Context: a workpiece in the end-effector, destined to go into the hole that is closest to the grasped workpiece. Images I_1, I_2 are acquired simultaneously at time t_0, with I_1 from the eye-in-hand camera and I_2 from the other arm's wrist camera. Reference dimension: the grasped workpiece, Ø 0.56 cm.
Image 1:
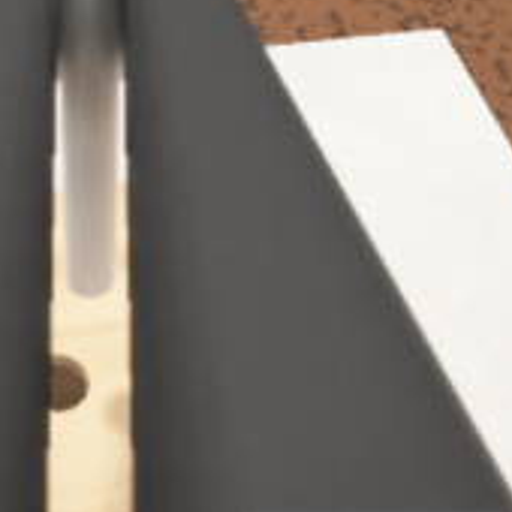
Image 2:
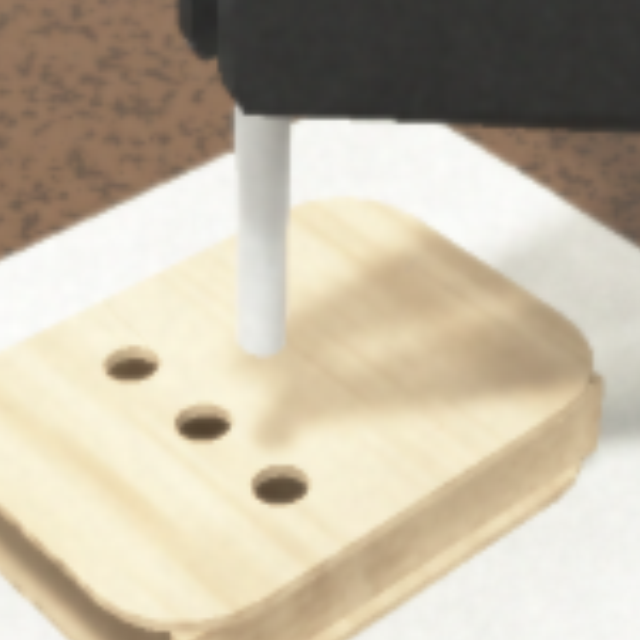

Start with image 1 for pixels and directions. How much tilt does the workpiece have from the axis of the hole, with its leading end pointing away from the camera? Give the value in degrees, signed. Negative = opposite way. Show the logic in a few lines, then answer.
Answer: If it were straight, the workpiece would be seen about 36° from end-on
It's seen about 33° from end-on
Its upper end leans 36 - 33 = 3° nearer to the camera, so its leading end points further from the camera
Final answer: +3
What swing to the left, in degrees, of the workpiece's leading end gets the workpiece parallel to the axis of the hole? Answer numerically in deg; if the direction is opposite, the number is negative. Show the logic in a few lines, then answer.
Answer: Leading end at x=90, y=274
30 mm back along its center line: x=90, y=88
If it were straight, that would be at x=115, y=76
The difference has a component of 23.8 px to the left
At about 10.99 px/mm, that's 23.8 / 10.99 = 2.2 mm
Its upper end leans asin(2.2 / 30) = 4° that way, so its leading end points to the right
Final answer: +4
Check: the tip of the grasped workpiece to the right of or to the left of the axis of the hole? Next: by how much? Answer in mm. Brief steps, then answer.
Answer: Leading end at x=90, y=274, hole at x=58, y=382
Gap along the axis ≈ 21.1 mm
Pushed straight in, it lands at x=76, y=384
Its miss has a component of 18.0 px to the right
Scale that way ≈ 8.68 px/mm
Offset = 18.0 / 8.68 = 2.1 mm
Final answer: Right, 2.1 mm
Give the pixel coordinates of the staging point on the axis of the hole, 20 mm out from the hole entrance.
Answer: x=70, y=278
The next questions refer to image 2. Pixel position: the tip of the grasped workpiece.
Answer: x=261, y=339
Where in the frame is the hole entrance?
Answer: x=280, y=484
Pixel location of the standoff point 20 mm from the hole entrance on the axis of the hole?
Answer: x=269, y=357
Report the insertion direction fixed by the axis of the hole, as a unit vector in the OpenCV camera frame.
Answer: [-0.04, 0.63, 0.77]
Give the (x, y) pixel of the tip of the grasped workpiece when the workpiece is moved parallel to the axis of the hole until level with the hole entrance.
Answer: x=274, y=474
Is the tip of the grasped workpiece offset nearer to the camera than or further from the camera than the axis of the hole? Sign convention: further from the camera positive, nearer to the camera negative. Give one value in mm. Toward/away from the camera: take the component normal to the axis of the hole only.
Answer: +2.0
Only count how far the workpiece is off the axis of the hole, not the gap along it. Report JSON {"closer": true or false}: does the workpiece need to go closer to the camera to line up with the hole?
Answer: {"closer": true}
